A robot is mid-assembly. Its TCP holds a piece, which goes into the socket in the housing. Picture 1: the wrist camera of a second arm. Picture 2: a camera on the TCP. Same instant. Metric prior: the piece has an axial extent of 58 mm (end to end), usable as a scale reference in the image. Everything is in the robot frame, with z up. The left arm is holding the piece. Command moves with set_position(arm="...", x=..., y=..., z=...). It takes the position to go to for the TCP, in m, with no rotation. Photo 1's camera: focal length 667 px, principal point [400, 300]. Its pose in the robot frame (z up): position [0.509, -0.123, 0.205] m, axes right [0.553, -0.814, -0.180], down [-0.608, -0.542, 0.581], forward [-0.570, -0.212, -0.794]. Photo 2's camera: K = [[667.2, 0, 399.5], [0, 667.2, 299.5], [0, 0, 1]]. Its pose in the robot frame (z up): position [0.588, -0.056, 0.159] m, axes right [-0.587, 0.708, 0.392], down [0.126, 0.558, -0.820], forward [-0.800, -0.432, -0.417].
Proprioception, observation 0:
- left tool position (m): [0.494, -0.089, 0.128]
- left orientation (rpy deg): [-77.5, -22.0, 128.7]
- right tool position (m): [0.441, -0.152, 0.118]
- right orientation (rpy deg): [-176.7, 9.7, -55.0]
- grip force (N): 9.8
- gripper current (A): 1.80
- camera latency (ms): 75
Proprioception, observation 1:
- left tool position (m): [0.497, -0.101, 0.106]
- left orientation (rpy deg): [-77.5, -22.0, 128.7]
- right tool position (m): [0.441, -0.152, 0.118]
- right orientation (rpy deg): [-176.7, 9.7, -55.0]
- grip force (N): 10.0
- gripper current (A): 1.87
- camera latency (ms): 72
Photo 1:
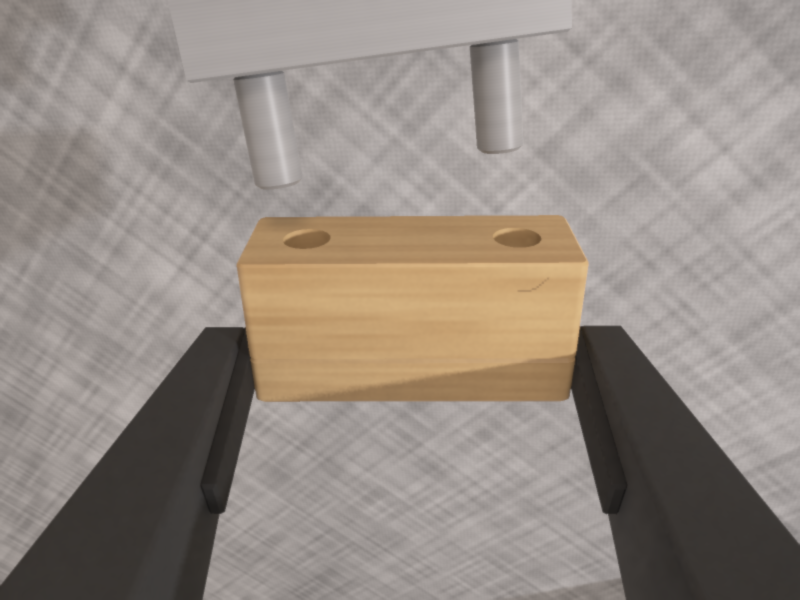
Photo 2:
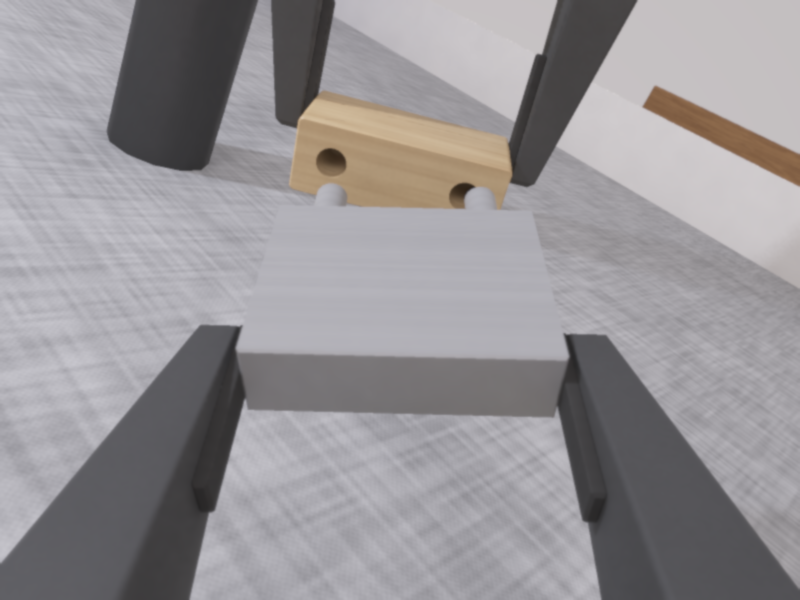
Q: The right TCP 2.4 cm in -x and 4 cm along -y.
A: set_position(arm="right", x=0.417, y=-0.192, z=0.118)

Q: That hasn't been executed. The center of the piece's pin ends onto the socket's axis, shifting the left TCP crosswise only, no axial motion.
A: set_position(arm="left", x=0.498, y=-0.103, z=0.104)

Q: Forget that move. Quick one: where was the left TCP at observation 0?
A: [0.494, -0.089, 0.128]
